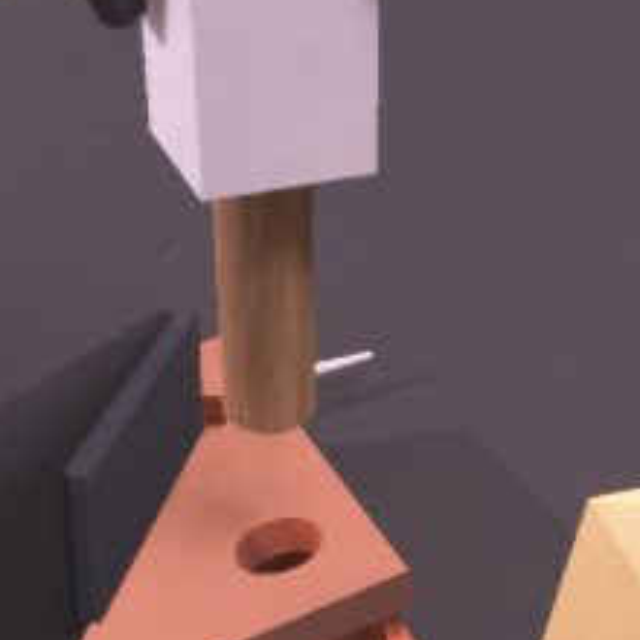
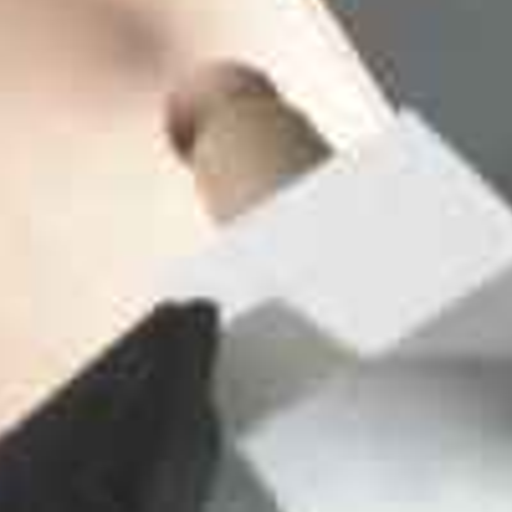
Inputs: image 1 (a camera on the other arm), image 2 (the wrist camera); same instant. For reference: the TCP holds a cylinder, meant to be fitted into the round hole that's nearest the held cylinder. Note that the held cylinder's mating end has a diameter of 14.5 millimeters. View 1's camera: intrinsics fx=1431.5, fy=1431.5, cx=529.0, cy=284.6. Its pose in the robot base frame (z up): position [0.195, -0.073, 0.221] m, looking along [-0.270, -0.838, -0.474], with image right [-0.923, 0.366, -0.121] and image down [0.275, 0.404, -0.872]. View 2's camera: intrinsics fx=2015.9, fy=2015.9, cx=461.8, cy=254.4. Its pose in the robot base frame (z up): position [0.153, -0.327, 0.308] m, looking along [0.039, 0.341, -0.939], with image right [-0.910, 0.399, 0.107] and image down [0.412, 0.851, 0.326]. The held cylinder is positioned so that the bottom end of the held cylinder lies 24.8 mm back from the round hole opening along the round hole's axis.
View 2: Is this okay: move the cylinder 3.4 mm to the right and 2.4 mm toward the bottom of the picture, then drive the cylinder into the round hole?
No. That move goes the wrong way. Swing the cylinder's rear end 10° to the left, pivoting on its tip. Shift the cylinder 3.4 mm to the left and 2.4 mm toward the bottom of the picture. Then push it straight in.
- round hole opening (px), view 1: [278, 545]
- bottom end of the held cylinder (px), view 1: [270, 412]
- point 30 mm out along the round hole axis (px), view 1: [239, 395]
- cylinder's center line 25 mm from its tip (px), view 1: [265, 275]
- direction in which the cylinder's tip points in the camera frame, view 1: [-0.06, 0.87, 0.49]
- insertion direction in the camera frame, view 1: [0.12, 0.87, 0.47]
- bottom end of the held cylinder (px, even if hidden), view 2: [256, 159]
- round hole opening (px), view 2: [226, 120]
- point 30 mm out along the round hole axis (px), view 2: [225, 196]
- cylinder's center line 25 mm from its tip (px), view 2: [307, 231]
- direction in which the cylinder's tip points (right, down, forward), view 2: [-0.28, -0.32, 0.90]
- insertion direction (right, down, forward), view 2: [-0.11, -0.33, 0.94]
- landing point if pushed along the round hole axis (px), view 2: [254, 100]
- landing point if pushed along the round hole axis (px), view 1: [301, 535]
